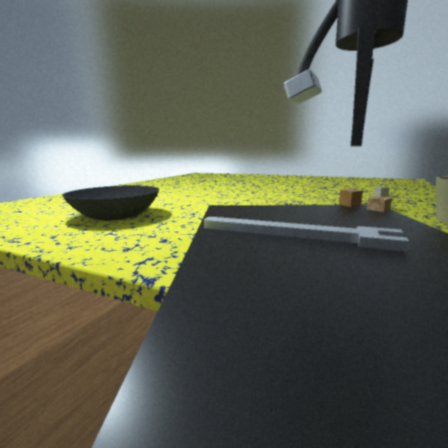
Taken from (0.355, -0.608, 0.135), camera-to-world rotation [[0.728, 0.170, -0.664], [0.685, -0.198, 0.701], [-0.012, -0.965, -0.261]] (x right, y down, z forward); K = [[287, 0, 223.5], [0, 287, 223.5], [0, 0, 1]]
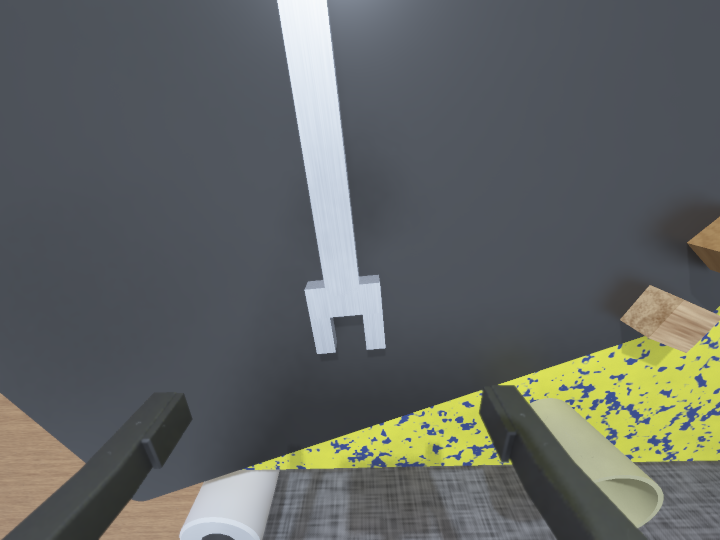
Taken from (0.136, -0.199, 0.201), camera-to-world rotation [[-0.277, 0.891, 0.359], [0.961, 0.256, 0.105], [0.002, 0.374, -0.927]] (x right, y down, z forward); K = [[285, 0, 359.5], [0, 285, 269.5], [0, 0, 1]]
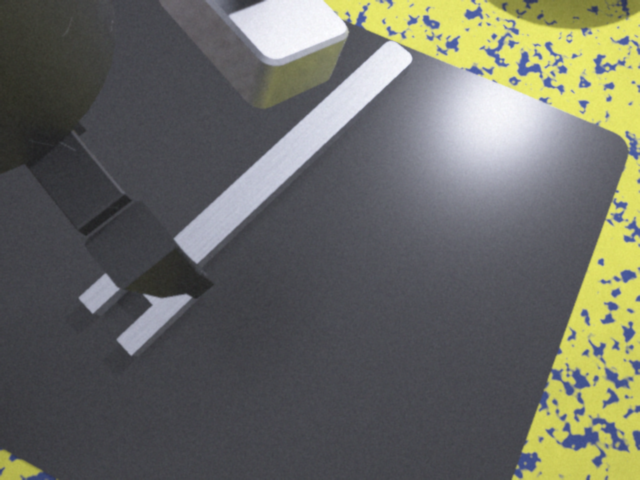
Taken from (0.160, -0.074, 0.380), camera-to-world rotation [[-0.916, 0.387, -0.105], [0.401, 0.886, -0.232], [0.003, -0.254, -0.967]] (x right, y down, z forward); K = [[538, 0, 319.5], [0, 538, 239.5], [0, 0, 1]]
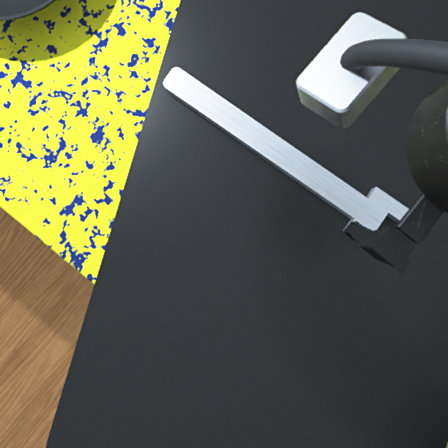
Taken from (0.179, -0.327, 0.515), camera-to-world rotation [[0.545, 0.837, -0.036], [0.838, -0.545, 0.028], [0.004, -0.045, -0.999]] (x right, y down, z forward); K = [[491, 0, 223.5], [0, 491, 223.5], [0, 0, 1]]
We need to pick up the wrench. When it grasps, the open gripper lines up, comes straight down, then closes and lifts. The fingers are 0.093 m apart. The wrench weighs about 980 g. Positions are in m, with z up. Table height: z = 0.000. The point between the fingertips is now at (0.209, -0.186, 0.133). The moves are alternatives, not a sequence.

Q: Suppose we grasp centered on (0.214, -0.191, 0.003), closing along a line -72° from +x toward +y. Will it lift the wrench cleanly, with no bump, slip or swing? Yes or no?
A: No

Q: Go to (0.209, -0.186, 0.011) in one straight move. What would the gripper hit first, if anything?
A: Nothing

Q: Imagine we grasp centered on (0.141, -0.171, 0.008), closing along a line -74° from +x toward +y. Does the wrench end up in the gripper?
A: No.
